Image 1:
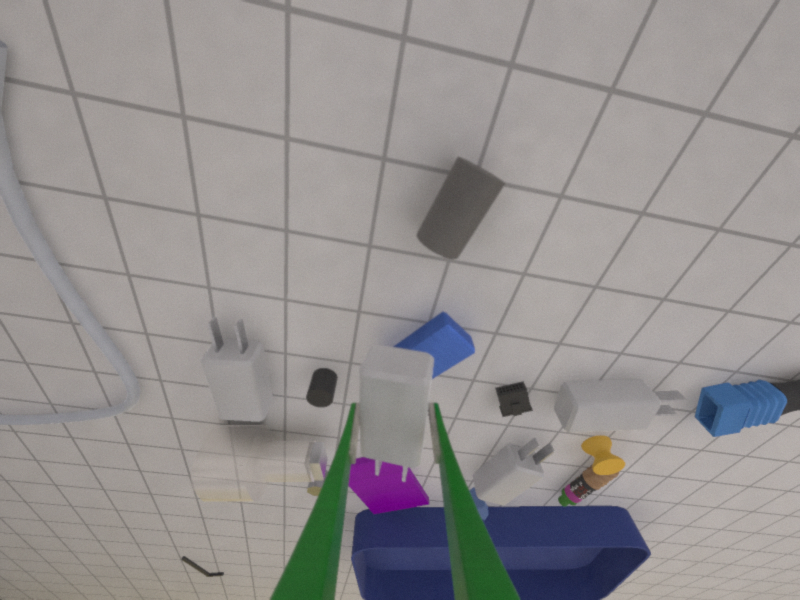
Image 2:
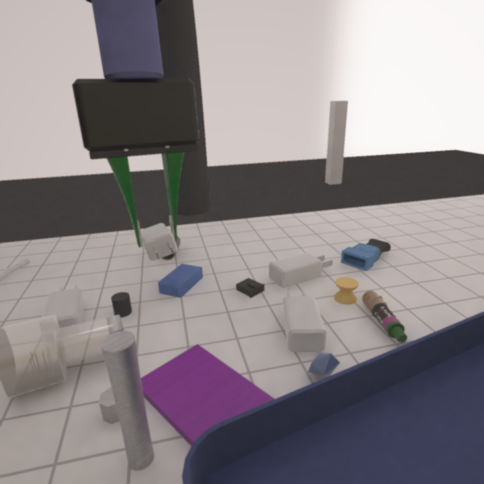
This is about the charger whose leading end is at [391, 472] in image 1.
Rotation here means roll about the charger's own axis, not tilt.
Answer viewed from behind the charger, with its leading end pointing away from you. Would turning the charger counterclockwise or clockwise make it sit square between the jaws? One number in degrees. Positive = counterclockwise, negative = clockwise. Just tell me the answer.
+12

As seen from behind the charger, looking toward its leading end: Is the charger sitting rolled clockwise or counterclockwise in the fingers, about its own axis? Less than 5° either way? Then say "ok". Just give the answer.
clockwise
